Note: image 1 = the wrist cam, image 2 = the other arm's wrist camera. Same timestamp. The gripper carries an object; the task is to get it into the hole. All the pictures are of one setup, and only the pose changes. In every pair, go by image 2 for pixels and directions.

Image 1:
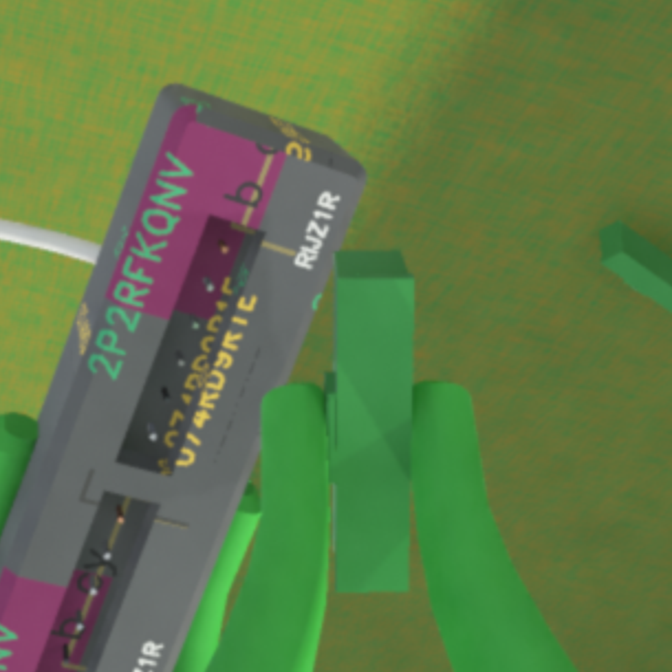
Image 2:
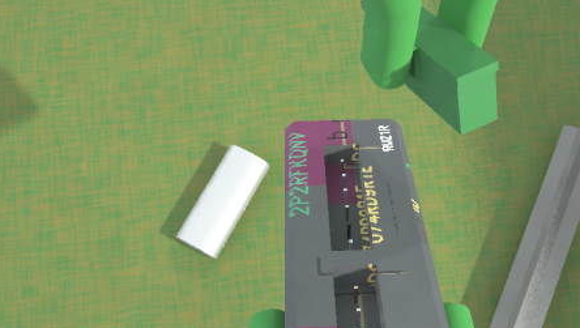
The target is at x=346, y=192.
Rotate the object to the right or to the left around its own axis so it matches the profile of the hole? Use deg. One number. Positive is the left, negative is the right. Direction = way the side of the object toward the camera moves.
22
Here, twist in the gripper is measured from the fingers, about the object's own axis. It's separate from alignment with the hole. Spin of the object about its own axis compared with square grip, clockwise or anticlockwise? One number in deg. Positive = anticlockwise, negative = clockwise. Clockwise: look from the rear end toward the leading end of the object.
0
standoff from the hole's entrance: 22.5 mm

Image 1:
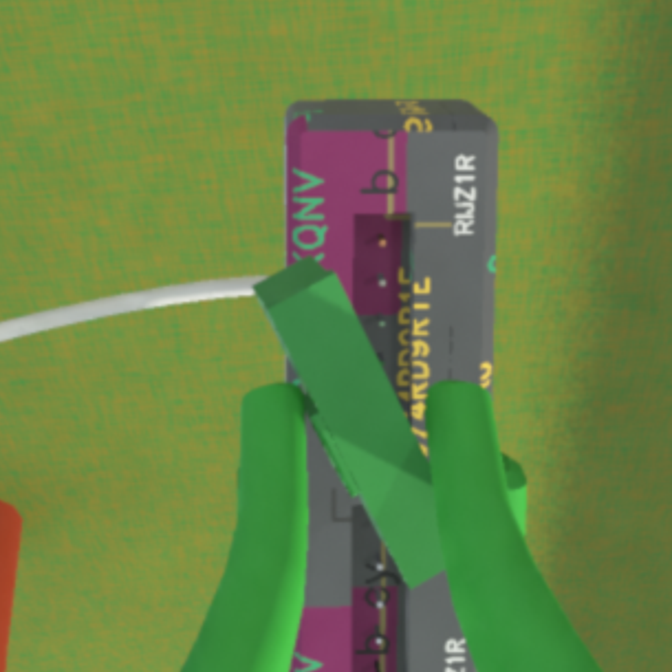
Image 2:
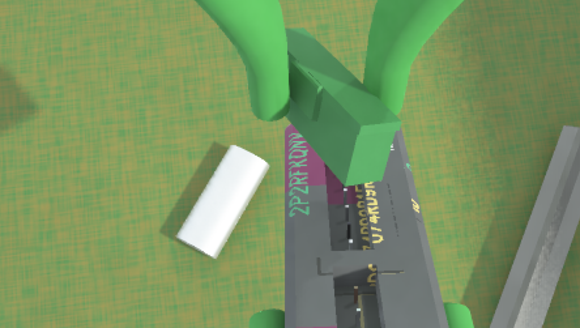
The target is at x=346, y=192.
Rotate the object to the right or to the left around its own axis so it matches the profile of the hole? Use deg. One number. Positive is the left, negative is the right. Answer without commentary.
26
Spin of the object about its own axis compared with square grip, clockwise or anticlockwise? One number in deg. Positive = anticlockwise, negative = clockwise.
26
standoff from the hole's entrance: 17.2 mm

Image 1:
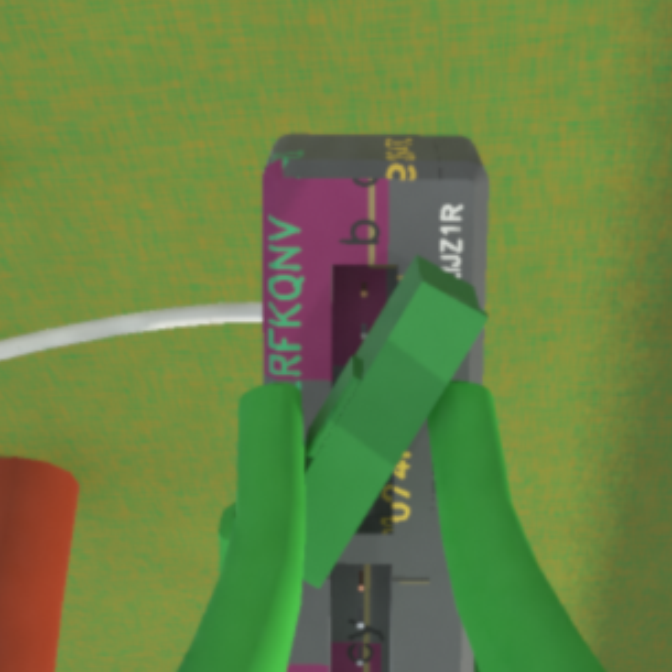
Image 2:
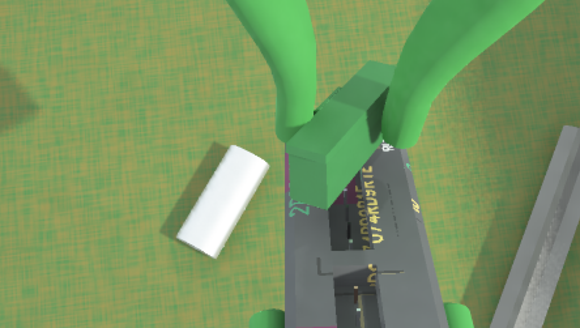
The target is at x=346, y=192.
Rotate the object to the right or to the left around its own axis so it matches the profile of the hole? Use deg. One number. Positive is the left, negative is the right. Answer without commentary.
-29
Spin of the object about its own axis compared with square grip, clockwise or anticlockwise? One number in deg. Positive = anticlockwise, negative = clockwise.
-29
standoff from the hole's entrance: 6.7 mm

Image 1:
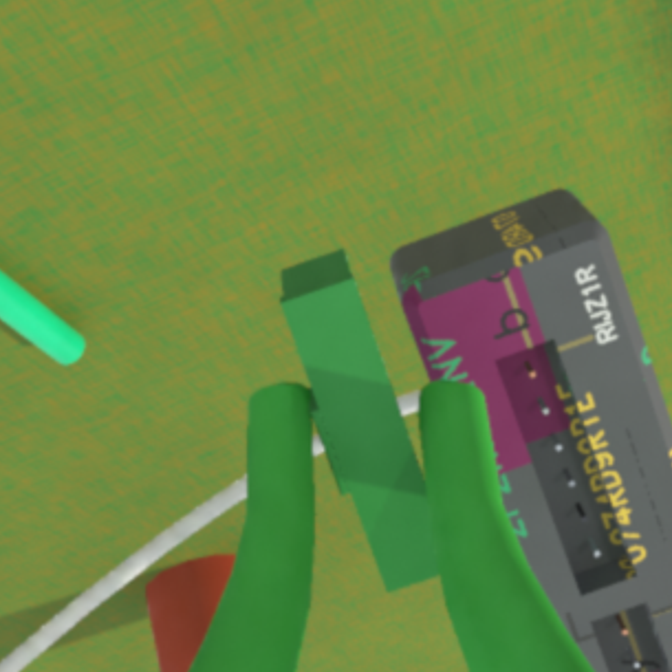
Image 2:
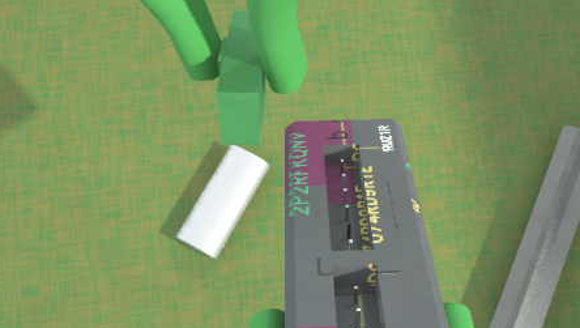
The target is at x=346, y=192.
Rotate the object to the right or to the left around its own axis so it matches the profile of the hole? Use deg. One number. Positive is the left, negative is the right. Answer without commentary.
-2
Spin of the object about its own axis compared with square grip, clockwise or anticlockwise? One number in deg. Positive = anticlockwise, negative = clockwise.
19
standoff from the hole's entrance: 9.5 mm
